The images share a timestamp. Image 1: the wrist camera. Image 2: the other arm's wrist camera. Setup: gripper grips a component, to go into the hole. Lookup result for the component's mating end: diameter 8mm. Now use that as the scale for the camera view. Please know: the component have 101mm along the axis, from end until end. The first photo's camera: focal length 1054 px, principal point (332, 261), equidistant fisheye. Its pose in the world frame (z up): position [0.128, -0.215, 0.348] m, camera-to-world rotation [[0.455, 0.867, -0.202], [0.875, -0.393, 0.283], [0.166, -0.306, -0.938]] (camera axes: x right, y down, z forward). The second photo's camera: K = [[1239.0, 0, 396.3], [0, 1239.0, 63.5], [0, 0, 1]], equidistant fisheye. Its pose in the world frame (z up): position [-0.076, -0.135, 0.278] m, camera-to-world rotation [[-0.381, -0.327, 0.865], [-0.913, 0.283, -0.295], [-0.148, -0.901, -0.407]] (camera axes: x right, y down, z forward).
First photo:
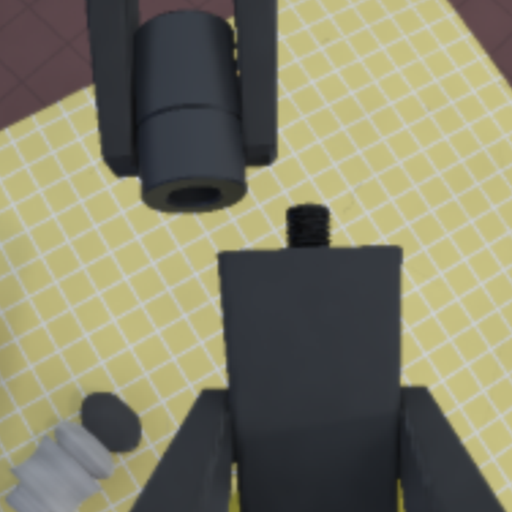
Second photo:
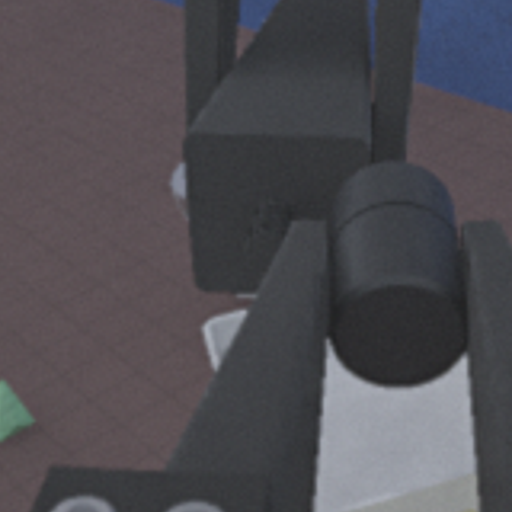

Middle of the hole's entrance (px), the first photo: (194, 197)
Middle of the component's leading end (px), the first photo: (307, 210)
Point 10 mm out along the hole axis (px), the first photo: (198, 254)
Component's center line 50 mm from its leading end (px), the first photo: (318, 503)
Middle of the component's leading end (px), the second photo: (269, 254)
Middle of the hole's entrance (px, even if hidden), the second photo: (393, 214)
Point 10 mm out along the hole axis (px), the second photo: (391, 181)
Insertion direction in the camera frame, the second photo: [0.03, 0.39, -0.92]
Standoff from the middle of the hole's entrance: 1.6 mm
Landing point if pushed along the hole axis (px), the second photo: (268, 260)
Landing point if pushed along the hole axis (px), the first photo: (306, 201)
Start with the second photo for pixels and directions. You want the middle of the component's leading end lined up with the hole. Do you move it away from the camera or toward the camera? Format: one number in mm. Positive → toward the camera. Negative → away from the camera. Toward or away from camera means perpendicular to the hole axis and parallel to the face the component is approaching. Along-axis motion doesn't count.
8.9
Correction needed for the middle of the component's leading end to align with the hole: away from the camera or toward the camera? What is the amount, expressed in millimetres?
Toward, 8.9 mm
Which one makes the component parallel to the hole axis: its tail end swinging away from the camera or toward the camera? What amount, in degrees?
0 deg
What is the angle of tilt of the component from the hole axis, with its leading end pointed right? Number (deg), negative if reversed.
-4
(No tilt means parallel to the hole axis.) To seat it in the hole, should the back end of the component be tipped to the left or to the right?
left
